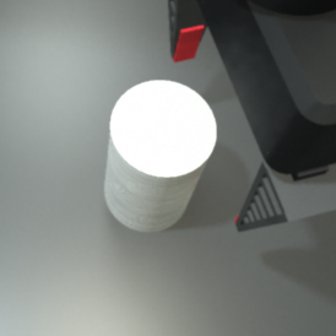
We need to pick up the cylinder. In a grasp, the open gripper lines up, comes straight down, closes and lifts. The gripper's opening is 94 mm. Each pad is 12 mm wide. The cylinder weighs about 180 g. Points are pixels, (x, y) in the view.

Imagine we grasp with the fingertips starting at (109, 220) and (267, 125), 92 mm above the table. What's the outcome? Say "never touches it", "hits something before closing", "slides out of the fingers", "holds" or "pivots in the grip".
slides out of the fingers
